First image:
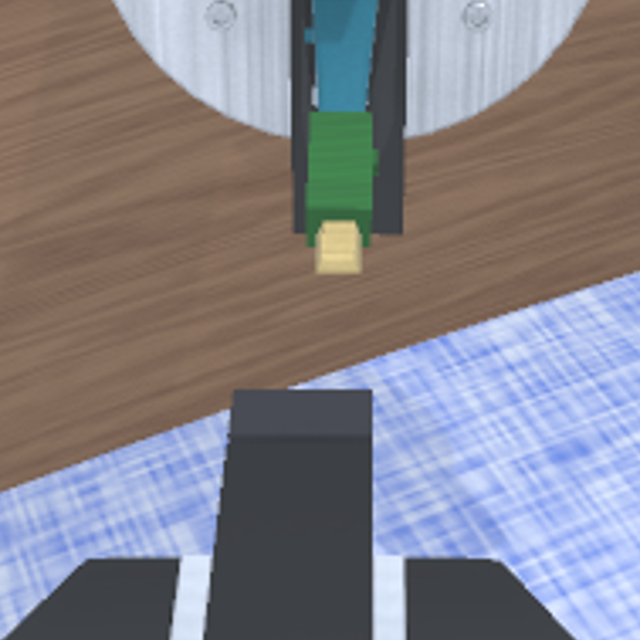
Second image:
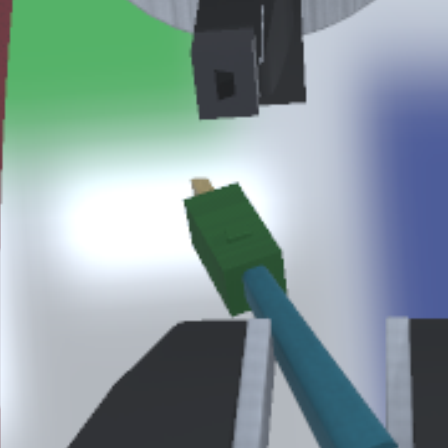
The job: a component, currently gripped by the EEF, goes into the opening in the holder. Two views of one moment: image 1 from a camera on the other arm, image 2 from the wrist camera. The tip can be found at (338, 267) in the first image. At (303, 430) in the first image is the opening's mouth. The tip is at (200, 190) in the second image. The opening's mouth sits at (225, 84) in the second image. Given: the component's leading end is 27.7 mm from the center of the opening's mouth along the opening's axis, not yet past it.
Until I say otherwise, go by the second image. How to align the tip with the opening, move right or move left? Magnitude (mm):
Right, 2 mm

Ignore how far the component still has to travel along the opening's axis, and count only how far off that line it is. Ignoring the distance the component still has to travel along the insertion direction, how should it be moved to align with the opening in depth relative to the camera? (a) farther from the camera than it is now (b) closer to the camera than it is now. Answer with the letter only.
a

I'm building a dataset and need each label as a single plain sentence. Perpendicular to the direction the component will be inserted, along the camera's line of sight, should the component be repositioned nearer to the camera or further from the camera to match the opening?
It should be repositioned further from the camera.

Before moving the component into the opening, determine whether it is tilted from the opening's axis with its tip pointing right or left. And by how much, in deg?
Left, 21°

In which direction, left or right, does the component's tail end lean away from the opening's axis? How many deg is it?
Right, 21°
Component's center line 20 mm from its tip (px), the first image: (341, 119)
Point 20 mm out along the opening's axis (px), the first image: (312, 296)
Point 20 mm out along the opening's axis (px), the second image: (218, 167)
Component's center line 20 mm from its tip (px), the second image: (262, 295)
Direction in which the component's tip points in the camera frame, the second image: [-0.46, -0.63, 0.63]
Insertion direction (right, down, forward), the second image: [-0.10, -0.70, 0.71]
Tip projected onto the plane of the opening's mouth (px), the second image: (213, 71)
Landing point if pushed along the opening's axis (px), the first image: (331, 444)

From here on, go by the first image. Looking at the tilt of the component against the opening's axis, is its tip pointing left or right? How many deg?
Right, 1°
